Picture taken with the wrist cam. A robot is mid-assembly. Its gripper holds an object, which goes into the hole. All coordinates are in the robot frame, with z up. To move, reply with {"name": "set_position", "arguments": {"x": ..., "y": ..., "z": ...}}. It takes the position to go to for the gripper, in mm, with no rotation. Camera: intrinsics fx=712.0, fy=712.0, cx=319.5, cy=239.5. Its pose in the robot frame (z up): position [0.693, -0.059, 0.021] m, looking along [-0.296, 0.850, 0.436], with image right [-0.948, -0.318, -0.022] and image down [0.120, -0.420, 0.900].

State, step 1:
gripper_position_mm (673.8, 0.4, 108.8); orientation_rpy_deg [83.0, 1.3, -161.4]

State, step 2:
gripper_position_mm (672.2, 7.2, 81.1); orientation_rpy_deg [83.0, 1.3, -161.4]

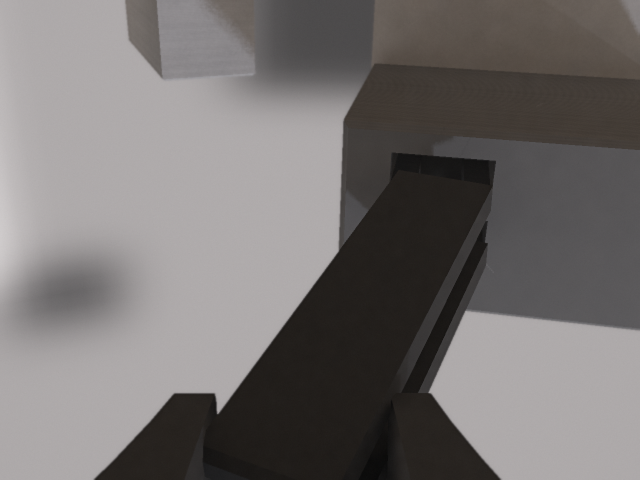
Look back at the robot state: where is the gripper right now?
(672.2, 7.2, 81.1)
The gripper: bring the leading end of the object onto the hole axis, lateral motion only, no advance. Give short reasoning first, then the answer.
Now at (672.2, 7.2, 81.1)
Move by (1.1, 0.6, -0.1)
x: 672.2 + 1.1 = 673.3
y: 7.2 + 0.6 = 7.8
z: 81.1 - 0.1 = 81.0
Final answer: {"name": "set_position", "arguments": {"x": 673.3, "y": 7.8, "z": 81.0}}
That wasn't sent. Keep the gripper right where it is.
{"name": "set_position", "arguments": {"x": 672.2, "y": 7.2, "z": 81.1}}
